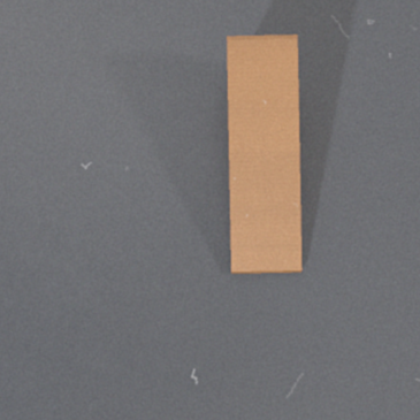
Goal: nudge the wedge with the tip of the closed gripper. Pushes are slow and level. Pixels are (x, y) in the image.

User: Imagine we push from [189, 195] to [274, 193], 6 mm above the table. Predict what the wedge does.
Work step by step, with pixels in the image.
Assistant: In the image, it goes mostly right.
The center of mass is at [262, 132]. Projected to the push's height, it's at [262, 139].
The push's line passes below the center of mass.
Pushing right, below the center of mass, turns it counterclockwise.
Answer: It slides, and turns counterclockwise by about 30° (seen from above).
